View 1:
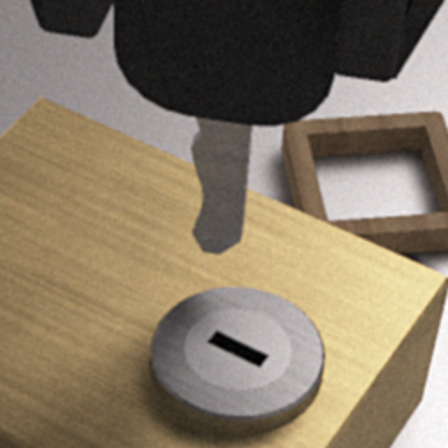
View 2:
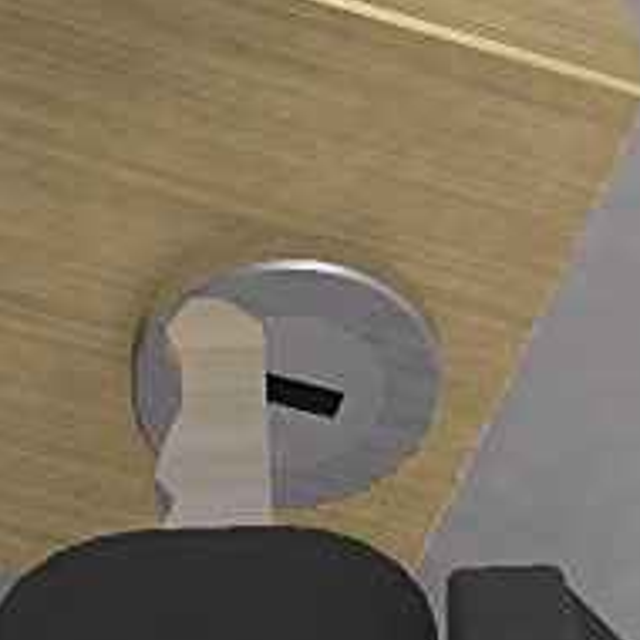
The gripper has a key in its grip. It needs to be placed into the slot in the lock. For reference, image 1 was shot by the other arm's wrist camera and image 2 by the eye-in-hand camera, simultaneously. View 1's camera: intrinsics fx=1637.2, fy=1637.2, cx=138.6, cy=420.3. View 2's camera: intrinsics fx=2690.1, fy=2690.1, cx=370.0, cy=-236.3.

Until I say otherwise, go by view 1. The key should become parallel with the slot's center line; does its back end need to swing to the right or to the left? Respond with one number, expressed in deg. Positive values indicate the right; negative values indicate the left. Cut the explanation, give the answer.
0

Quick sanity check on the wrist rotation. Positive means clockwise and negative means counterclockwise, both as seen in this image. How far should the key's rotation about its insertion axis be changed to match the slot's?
20°

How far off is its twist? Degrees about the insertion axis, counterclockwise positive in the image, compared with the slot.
+20

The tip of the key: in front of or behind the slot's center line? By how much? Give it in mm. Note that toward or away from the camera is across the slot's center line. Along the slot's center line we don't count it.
11.8 mm behind

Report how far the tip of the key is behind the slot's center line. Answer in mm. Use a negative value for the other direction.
11.8

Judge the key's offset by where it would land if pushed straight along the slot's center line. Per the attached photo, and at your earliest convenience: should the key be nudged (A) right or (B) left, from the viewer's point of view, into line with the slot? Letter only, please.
A

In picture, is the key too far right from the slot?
No

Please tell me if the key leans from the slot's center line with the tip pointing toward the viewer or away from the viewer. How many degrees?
0 degrees
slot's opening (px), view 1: (237, 349)
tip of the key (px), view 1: (212, 248)
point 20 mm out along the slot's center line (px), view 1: (248, 235)
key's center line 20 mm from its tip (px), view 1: (220, 127)
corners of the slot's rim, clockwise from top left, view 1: (216, 330), (269, 355), (259, 368), (206, 342)
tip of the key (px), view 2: (206, 310)
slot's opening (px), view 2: (288, 392)
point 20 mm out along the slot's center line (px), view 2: (300, 597)
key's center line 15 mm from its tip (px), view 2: (209, 463)
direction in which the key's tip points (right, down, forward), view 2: [-0.07, -0.43, 0.90]
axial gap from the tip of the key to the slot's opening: 5.3 mm
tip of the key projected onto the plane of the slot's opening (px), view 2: (205, 261)
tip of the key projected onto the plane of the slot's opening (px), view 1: (210, 277)

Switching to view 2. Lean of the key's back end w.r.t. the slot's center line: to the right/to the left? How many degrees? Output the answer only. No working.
0 degrees
